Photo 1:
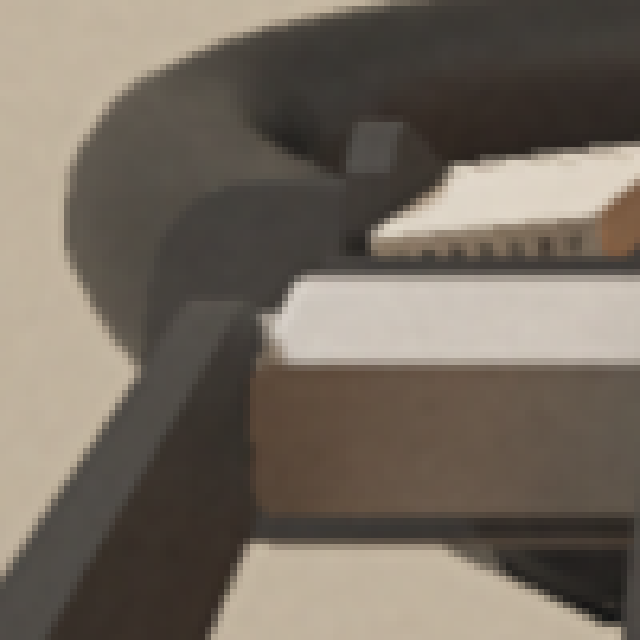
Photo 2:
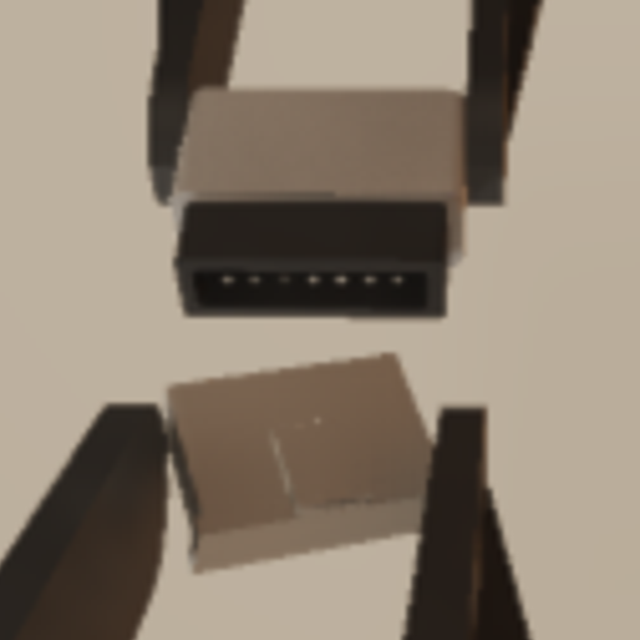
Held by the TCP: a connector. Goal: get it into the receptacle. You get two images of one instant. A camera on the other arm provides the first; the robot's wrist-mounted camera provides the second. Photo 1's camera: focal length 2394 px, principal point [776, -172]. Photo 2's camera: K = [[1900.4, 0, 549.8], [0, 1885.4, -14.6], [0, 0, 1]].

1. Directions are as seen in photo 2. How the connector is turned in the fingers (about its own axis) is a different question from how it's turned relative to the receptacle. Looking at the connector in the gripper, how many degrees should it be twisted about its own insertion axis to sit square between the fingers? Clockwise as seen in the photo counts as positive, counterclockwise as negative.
-14°
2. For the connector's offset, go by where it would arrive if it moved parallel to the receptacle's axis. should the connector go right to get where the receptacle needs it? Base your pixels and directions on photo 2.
yes
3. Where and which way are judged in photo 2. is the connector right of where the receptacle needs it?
no
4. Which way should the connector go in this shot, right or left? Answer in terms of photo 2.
It should go right.
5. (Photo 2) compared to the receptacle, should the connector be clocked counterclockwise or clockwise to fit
counterclockwise
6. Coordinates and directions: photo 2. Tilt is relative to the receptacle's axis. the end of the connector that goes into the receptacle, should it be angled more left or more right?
right
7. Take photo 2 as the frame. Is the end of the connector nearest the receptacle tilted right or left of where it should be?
left
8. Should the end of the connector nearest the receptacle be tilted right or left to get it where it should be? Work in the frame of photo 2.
right
